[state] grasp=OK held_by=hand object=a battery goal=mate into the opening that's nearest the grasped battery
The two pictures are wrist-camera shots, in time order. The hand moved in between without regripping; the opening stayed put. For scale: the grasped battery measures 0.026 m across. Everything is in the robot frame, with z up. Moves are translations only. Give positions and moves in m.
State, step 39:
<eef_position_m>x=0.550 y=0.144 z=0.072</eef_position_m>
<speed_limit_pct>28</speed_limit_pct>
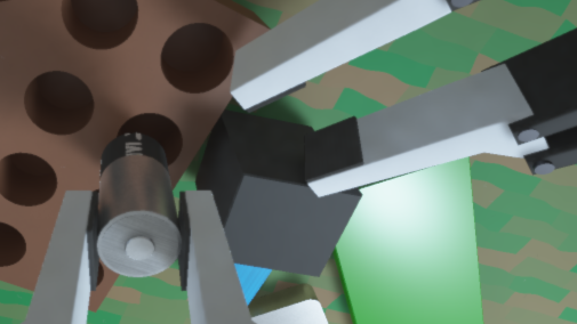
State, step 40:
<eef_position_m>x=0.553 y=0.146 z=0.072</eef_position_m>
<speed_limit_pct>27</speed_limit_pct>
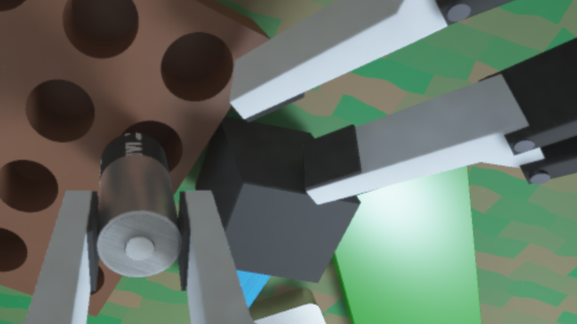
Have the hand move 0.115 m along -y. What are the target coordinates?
x=0.553 y=0.031 z=0.072
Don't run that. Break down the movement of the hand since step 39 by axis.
x=0.003 y=0.002 z=0.000
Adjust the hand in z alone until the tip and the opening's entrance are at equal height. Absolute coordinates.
x=0.553 y=0.146 z=0.067
